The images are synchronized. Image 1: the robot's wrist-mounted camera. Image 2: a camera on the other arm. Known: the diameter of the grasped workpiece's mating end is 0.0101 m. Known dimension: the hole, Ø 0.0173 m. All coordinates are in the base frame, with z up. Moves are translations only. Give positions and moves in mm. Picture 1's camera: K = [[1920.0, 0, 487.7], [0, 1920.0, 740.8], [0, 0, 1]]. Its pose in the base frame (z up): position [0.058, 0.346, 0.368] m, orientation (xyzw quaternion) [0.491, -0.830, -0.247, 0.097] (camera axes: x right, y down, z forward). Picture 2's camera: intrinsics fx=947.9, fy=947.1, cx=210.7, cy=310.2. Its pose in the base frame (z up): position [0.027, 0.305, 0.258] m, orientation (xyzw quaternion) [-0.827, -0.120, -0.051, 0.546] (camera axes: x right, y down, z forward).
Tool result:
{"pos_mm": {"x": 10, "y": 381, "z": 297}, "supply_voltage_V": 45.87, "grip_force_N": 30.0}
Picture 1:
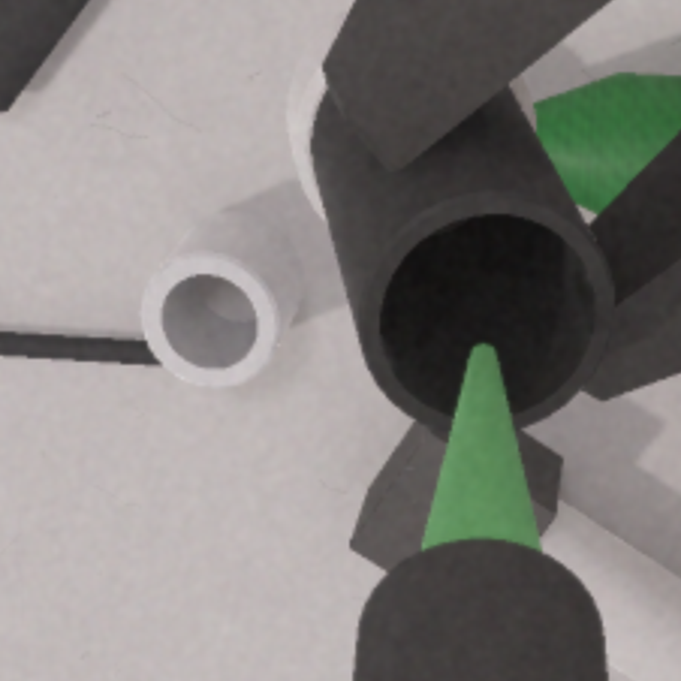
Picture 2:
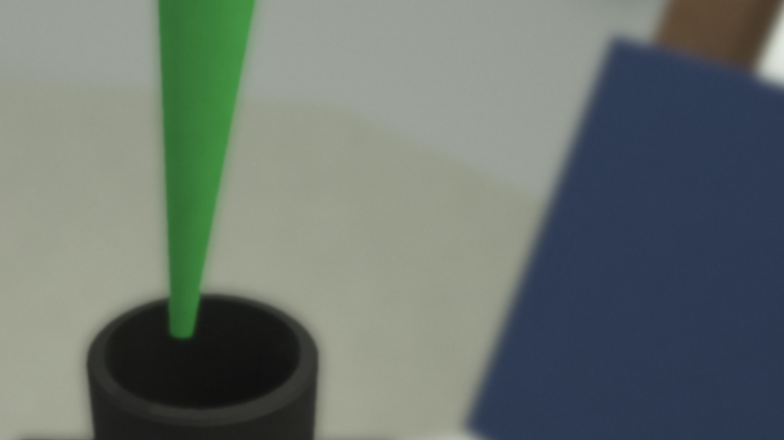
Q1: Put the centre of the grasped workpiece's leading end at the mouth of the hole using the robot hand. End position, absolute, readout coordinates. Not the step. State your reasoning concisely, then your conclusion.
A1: Now at {"x": 10, "y": 381, "z": 297}
Move by {"x": 2, "y": -2, "z": 0}
x: 10 + 2 = 12
y: 381 - 2 = 379
z: 297 + 0 = 297
So: {"x": 12, "y": 379, "z": 297}
